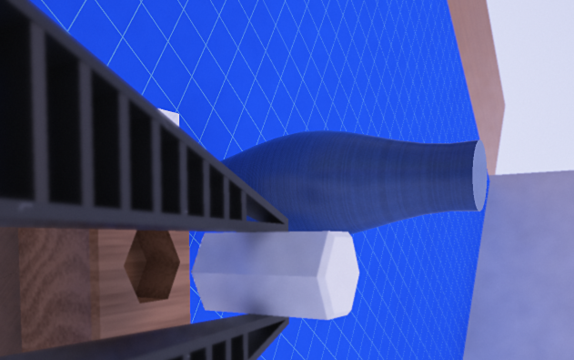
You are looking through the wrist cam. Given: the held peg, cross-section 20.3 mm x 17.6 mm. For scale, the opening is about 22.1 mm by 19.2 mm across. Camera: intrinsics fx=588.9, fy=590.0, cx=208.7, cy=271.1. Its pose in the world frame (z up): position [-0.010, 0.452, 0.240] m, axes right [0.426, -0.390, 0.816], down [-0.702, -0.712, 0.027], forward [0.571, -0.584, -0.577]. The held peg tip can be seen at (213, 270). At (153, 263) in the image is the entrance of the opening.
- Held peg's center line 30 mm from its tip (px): (332, 274)
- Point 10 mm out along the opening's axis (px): (184, 264)
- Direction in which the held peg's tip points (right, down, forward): [-0.82, -0.03, 0.58]

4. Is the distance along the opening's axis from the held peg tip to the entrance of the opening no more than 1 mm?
No
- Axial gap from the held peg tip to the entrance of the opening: 19 mm
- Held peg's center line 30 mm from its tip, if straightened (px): (332, 274)

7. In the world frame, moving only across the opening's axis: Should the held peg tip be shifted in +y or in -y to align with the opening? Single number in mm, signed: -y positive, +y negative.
0

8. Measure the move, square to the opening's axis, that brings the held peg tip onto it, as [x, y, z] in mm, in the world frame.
[1.3, 0.4, 0.0]

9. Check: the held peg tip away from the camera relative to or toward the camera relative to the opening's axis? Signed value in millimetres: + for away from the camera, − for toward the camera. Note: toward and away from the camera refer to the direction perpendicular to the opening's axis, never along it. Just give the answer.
-1

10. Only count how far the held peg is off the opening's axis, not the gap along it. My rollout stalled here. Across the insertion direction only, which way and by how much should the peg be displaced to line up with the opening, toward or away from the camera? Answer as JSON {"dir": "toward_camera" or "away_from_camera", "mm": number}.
{"dir": "away_from_camera", "mm": 1}

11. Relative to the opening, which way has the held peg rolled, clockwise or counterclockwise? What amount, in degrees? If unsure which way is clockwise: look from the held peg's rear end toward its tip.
Clockwise, 1°

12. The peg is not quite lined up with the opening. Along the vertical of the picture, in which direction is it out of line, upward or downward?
Downward

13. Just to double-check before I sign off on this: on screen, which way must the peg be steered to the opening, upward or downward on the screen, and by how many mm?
Upward, 1 mm
